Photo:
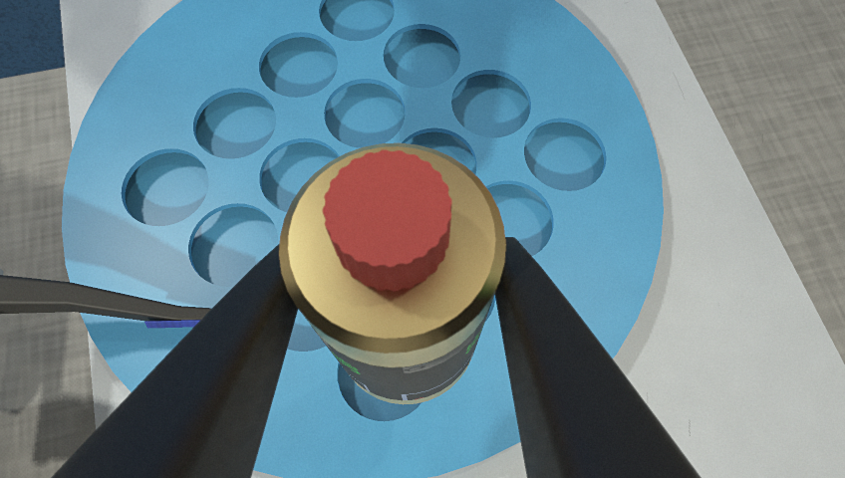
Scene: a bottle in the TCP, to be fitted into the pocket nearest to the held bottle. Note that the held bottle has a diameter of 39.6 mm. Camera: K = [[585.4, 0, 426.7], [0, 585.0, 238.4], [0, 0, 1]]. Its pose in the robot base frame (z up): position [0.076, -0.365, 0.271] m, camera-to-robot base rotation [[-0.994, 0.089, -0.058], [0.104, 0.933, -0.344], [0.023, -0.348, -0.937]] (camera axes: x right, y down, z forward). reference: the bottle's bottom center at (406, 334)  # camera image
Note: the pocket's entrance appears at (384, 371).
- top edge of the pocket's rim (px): (386, 324)
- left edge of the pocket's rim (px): (337, 371)
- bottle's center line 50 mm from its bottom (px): (398, 280)
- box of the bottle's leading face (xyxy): [345, 276, 468, 397]
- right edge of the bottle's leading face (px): (468, 334)
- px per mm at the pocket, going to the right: 2.3
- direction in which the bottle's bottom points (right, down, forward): [0.00, 0.38, 0.92]

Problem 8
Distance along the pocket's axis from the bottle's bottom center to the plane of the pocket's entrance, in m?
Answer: Can't tell exactly when looking along the axis: probably 0.0770 to 0.1030 m. A look from the side would settle it.
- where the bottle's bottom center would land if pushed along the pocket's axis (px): (408, 374)

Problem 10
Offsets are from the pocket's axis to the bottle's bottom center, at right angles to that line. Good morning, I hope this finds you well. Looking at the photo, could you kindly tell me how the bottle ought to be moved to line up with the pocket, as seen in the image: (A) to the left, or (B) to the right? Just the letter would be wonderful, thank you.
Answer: A

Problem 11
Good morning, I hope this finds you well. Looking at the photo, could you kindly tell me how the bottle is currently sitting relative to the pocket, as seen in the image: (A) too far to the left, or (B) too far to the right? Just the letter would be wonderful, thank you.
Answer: B

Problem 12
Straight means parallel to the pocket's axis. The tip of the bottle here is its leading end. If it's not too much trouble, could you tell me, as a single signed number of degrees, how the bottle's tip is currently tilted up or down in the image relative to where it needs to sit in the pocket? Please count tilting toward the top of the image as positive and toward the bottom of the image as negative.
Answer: -2°

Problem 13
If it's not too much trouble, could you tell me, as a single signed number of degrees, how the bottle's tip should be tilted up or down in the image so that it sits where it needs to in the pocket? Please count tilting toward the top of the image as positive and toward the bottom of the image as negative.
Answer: +2°

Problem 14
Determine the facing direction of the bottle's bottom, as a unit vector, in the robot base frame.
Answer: [-0.02, 0.04, -1.00]

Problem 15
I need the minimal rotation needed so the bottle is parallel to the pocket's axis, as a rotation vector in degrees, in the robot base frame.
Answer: [-2, -1, 0]

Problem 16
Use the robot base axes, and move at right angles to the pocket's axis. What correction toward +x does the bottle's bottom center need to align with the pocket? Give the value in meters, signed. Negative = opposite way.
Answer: 0.0100
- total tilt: 2°
